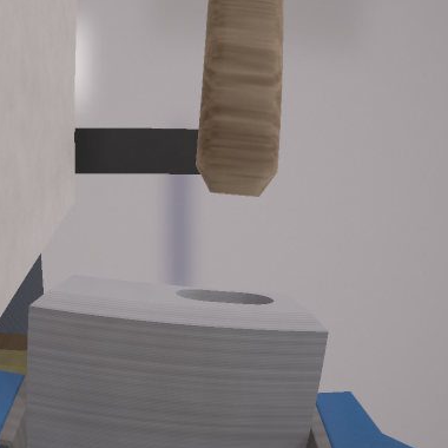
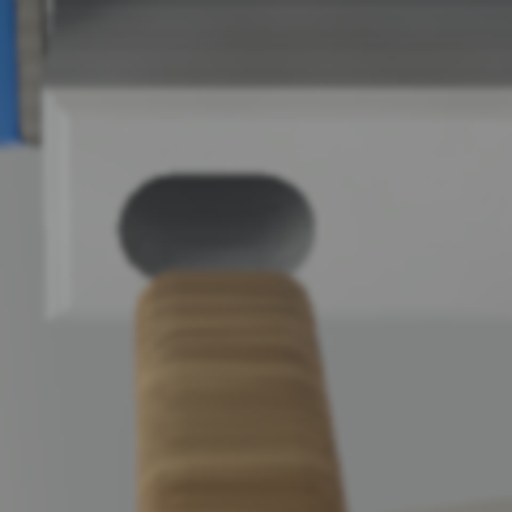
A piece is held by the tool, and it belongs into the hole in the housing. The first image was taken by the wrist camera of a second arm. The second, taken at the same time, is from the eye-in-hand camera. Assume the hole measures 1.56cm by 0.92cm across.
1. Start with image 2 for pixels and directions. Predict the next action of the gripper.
It's lined up and straight, so push it straight in.
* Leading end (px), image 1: (234, 194)
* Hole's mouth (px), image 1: (225, 296)
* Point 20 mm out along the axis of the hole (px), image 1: (236, 169)
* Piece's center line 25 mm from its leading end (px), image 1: (244, 42)
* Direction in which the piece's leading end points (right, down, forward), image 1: [-0.09, 1.00, -0.04]
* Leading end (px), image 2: (222, 295)
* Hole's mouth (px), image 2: (216, 229)
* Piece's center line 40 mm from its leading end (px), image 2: (241, 507)
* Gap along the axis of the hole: 16 mm
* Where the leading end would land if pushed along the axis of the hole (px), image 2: (216, 229)
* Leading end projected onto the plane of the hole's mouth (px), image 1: (225, 296)
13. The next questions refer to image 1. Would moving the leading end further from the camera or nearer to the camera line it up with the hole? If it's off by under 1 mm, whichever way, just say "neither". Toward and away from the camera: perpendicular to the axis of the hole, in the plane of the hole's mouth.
neither
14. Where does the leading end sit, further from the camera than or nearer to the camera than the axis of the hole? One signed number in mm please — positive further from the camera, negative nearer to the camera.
0
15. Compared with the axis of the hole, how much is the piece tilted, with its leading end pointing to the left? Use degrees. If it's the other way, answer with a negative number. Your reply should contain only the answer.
0
